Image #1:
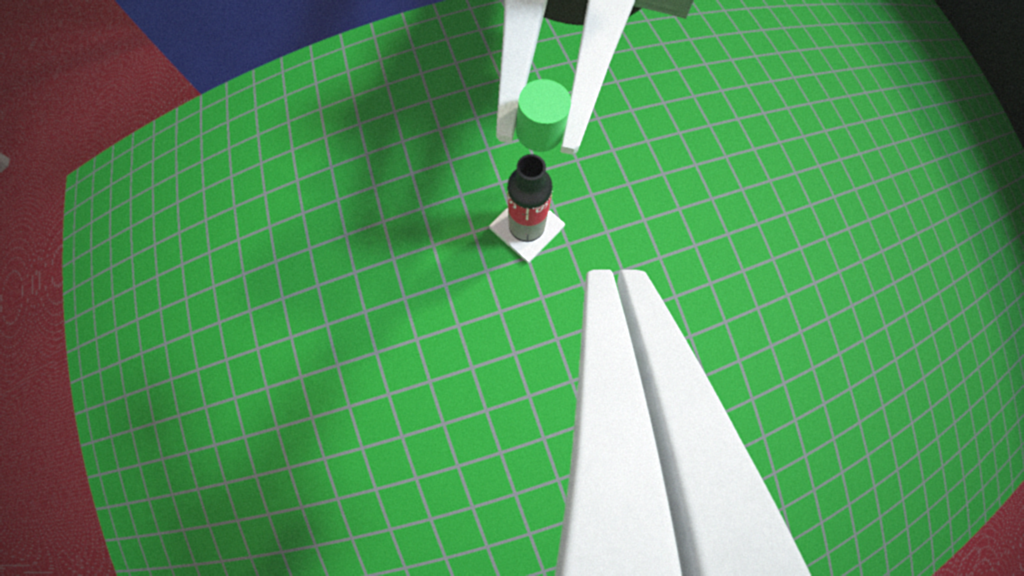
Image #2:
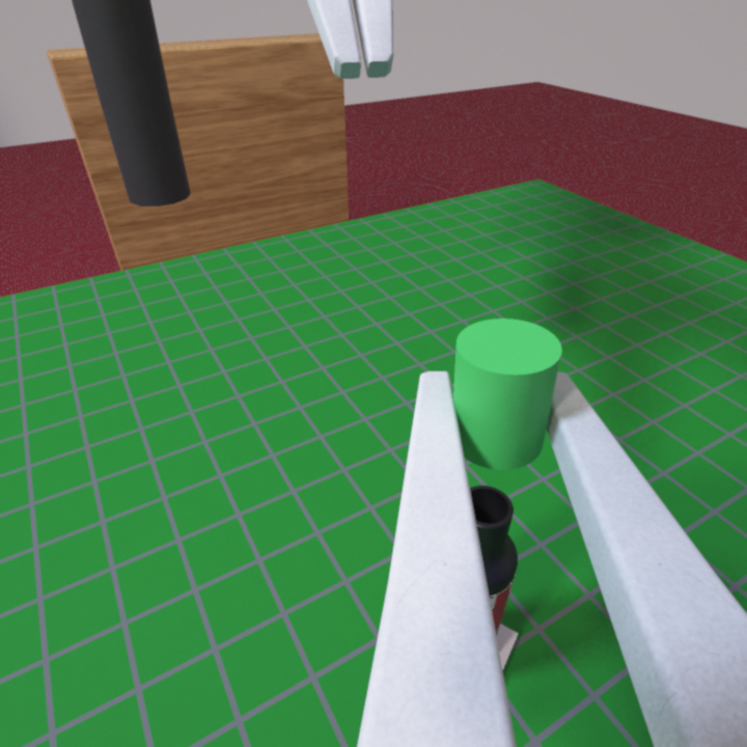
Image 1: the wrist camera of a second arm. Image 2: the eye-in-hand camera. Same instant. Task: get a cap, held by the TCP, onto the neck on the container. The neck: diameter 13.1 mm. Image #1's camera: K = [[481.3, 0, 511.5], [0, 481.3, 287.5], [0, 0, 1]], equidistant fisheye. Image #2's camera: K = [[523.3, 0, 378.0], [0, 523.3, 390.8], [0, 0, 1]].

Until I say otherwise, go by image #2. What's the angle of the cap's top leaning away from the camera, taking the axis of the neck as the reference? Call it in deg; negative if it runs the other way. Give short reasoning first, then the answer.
Leading end at (496, 438)
20 mm back along its center line: (506, 357)
If it were straight, that would be at (512, 359)
The difference has a component of 1.1 px further from the camera
At about 3.15 px/mm, that's 1.1 / 3.15 = 0.3 mm
Its top leans asin(0.3 / 20) = 1° that way, so its leading end points nearer to the camera
So: +1

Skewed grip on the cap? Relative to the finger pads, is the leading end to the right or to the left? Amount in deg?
Right, 3°

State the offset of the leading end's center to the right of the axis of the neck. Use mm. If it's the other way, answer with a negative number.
-0.8

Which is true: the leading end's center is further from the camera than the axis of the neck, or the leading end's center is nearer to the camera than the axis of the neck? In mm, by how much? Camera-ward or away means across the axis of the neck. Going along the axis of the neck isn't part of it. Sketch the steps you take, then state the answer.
Image #2: leading end at (496, 438), neck at (486, 505)
Image #1: leading end at (539, 131), neck at (531, 166)
Let g be the gap along the axis, d the offset away from image #2's camera, and s the offset to the right in image #2
s ≈ -0.8 mm
In image #2 it looks 13.8 mm out along the axis: 0.64 g + 0.77 d = 13.8
In image #1 it looks 14.2 mm out along the axis: 0.45 g - 0.81 d + 0.37 s = 14.2
Solving: g = 25.8 mm, d = -3.5 mm
So: Nearer, 3.5 mm

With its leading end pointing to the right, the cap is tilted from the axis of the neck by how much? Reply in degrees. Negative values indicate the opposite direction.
+3

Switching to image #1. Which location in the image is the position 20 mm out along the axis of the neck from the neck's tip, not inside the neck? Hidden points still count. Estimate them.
(532, 144)

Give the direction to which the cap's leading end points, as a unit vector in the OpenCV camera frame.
[-0.03, 0.17, 0.98]

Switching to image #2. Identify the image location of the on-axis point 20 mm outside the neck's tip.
(498, 447)

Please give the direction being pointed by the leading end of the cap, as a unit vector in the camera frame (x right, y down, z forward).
[0.05, 0.79, 0.61]

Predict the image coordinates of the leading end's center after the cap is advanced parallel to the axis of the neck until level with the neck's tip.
(480, 515)

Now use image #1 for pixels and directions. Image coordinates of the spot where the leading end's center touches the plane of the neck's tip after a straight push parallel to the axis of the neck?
(536, 161)

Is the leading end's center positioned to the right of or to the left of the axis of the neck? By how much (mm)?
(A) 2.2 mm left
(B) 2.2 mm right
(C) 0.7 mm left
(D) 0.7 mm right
B

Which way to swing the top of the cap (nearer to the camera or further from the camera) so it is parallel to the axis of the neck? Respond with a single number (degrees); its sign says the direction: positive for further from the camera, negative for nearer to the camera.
+2

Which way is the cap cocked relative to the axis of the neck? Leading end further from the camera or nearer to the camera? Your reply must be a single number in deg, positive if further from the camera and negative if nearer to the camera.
+2
